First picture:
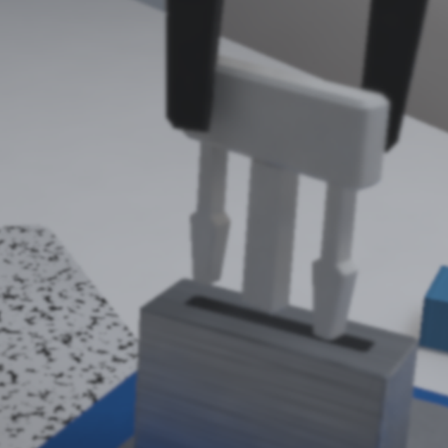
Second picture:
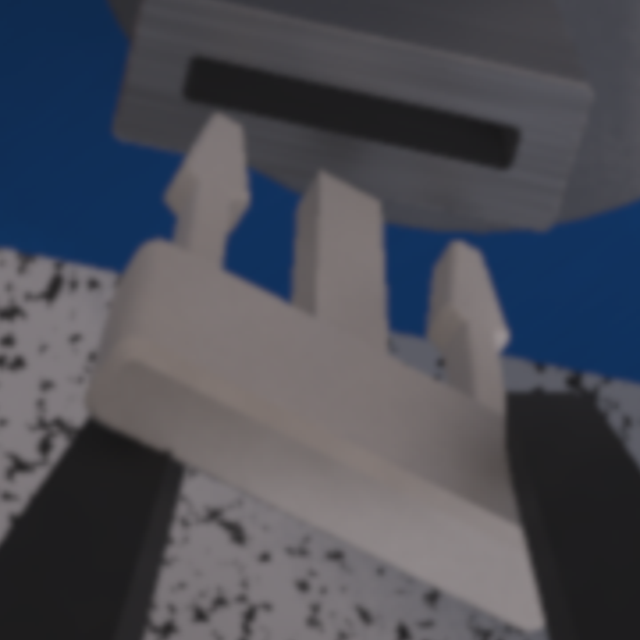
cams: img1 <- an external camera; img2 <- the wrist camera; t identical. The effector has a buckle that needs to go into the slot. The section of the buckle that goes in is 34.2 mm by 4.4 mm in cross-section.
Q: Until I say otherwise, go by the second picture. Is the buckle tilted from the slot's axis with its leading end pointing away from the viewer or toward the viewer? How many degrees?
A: 0.0 degrees

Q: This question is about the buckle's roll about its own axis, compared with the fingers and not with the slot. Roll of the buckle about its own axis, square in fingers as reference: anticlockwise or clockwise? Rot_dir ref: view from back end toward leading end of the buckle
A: Clockwise

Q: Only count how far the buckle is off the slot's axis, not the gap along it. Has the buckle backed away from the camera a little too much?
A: Yes

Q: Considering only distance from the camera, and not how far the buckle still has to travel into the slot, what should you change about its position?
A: Move it closer to the camera

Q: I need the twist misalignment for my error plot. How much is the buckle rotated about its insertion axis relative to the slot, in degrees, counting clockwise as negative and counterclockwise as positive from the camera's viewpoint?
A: -16.6°

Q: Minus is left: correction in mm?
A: 1 mm
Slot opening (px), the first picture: [276, 322]
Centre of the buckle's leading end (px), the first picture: [264, 305]
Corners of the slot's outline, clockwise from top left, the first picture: [182, 304], [195, 294], [376, 341], [366, 353]
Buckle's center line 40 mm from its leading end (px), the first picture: [281, 75]
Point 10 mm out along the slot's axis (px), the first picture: [280, 269]
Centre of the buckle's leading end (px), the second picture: [339, 201]
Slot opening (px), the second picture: [352, 113]
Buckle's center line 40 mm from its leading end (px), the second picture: [337, 498]
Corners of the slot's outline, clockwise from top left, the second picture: [190, 53], [524, 127], [510, 172], [179, 99]
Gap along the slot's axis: 6 mm
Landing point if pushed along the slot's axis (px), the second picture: [339, 171]
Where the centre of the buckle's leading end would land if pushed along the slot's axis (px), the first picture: [262, 336]

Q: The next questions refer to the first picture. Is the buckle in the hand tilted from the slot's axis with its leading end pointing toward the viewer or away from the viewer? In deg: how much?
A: 0.0 degrees
